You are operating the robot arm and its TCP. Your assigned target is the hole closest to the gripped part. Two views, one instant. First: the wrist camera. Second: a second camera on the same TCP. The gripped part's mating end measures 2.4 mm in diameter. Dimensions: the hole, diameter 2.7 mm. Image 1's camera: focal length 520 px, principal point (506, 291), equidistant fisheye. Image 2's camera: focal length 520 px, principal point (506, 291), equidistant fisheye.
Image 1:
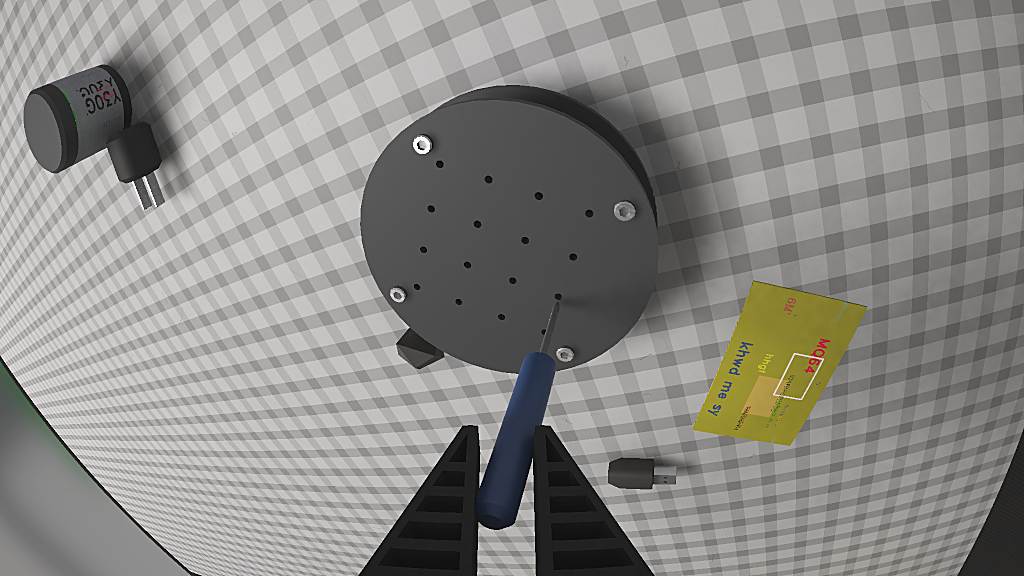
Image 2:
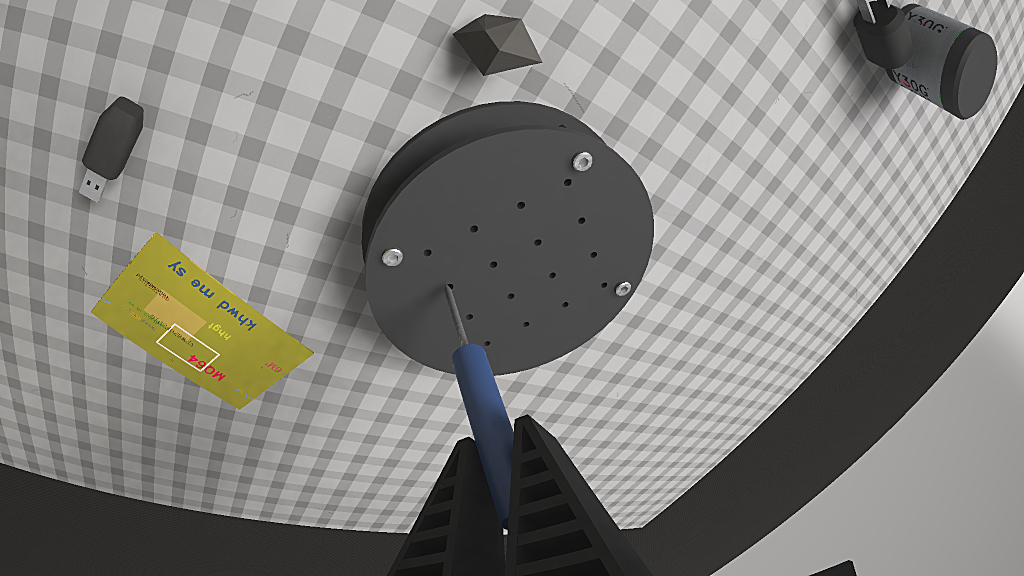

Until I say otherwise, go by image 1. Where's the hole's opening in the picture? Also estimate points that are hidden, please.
(558, 296)
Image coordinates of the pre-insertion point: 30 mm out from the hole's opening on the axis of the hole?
(542, 349)
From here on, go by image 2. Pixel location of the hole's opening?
(449, 286)
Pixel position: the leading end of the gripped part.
(445, 284)
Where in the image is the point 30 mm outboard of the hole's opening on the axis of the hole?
(468, 347)
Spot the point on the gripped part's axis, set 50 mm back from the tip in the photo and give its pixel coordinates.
(480, 395)
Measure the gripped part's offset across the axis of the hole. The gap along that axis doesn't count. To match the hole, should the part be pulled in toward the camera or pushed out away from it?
Pushed out
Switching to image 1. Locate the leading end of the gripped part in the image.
(558, 301)
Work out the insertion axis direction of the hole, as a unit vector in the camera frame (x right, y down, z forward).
[0.24, -0.53, 0.81]
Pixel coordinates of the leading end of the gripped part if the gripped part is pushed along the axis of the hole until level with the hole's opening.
(558, 301)
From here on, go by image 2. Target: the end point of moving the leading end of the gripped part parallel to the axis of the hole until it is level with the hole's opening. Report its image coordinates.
(445, 283)
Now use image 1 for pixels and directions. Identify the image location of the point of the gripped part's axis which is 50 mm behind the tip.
(529, 400)
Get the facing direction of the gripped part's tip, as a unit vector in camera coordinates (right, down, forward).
[0.24, -0.53, 0.81]
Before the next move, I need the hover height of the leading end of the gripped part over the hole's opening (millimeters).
0.2 mm
